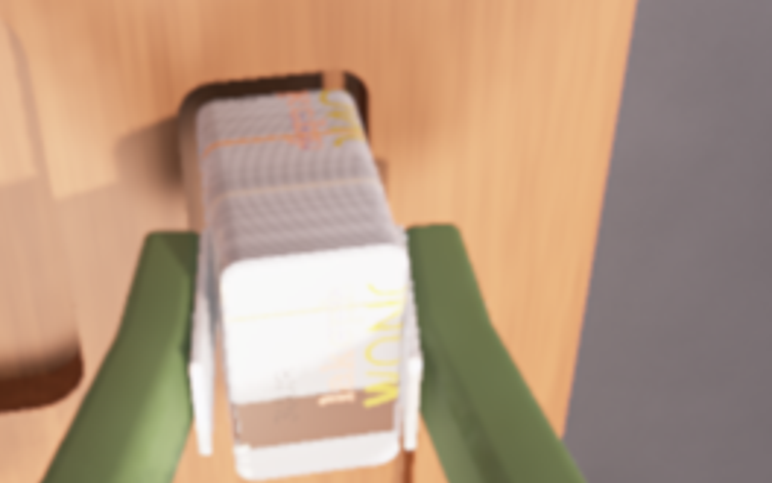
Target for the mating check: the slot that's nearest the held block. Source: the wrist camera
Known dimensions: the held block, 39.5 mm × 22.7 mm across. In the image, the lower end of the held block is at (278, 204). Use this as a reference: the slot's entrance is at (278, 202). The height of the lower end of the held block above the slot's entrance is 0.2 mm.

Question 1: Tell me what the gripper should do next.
It's lined up and straight, so guide it straight in.
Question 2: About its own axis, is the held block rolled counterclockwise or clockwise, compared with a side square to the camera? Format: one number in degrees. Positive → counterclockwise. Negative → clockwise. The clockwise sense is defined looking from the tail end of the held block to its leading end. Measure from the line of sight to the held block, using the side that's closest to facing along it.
-8
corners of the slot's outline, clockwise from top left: (173, 85), (370, 65), (366, 300), (197, 321)
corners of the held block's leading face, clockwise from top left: (198, 104), (348, 89), (347, 290), (216, 306)
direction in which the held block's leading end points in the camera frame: [-0.16, -0.63, 0.76]
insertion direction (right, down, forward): [-0.16, -0.63, 0.76]
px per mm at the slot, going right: 6.5
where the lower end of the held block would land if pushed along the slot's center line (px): (278, 203)
